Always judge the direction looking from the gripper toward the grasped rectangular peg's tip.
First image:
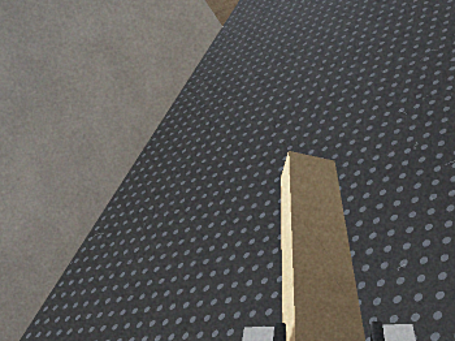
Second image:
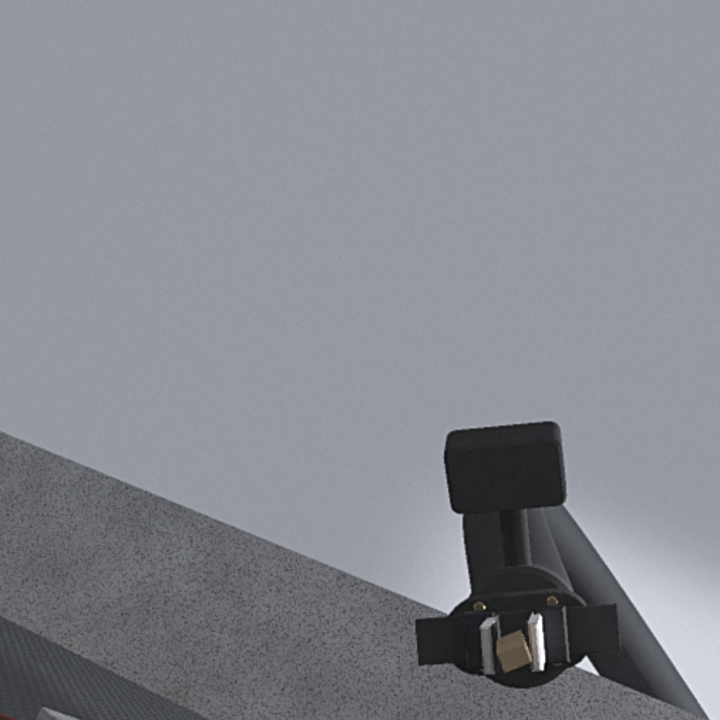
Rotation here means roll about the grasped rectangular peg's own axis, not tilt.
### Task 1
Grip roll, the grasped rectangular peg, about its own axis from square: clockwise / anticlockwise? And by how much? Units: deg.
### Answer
17 deg clockwise
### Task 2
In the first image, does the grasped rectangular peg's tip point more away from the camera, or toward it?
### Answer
Away
